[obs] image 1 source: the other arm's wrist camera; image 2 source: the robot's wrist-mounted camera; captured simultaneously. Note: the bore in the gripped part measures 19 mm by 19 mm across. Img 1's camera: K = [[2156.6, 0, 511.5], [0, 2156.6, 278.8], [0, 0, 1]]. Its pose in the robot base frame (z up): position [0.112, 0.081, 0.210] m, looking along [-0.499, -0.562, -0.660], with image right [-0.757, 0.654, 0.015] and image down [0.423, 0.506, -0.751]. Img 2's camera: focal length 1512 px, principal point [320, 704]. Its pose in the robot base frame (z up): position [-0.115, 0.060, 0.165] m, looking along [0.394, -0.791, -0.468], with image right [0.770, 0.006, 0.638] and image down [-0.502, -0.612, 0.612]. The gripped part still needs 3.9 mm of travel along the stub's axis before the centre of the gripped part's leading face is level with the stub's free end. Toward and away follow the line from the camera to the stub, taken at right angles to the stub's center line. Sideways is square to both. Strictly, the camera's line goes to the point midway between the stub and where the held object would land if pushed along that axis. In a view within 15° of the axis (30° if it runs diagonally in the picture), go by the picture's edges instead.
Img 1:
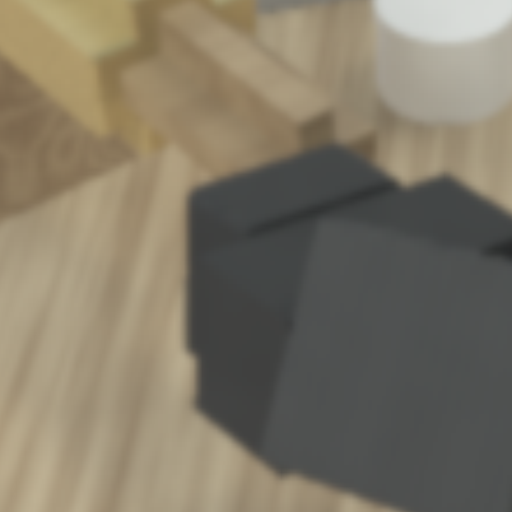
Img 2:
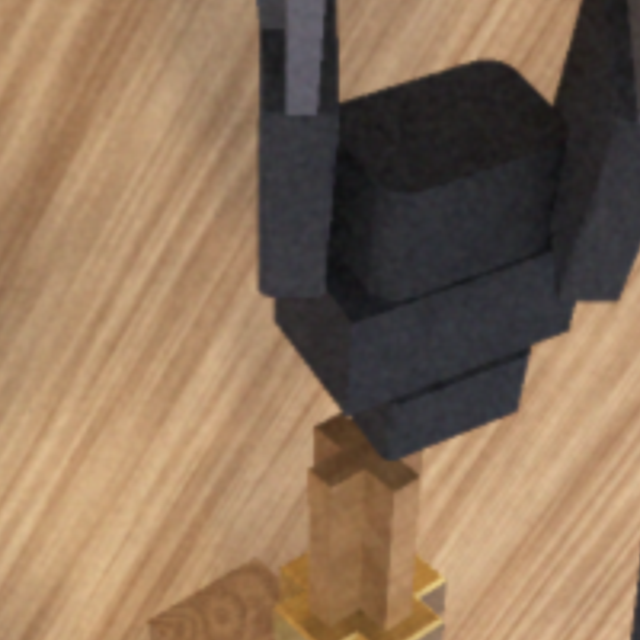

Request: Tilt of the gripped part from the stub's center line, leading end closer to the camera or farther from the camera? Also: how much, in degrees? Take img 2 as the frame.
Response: 5° farther
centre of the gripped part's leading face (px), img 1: [263, 246]
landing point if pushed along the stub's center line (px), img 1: [244, 230]
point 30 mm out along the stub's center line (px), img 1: [478, 298]
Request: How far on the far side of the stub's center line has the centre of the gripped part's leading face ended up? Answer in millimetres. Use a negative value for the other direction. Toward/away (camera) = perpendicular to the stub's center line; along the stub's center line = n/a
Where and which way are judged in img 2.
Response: 10.1
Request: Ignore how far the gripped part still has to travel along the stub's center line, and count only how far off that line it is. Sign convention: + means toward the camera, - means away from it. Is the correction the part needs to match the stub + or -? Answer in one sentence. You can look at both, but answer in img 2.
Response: The correction is +.
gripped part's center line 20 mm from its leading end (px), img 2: [428, 278]
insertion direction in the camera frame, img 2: [-0.01, 0.61, 0.79]
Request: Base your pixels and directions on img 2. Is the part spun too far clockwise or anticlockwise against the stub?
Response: clockwise
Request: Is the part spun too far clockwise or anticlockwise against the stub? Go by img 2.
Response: clockwise
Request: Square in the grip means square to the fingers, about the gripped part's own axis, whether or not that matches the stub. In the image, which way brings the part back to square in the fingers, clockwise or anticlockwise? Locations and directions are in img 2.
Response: clockwise
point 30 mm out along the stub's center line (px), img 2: [374, 275]
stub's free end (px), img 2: [367, 451]
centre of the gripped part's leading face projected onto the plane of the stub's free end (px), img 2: [412, 406]
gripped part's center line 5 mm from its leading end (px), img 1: [288, 264]
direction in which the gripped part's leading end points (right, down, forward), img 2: [-0.04, 0.54, 0.84]
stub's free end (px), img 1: [319, 173]
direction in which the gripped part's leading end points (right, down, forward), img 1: [-0.67, -0.43, 0.61]
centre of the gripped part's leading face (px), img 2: [414, 385]
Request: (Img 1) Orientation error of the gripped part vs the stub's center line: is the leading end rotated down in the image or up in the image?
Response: down
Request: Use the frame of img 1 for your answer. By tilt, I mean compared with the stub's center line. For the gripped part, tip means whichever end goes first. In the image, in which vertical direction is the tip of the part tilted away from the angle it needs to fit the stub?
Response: Down
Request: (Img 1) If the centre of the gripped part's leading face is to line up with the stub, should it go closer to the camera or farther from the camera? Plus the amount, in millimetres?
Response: 4.0 mm farther
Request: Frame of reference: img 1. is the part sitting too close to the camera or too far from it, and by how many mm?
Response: too close to the camera, 4.0 mm
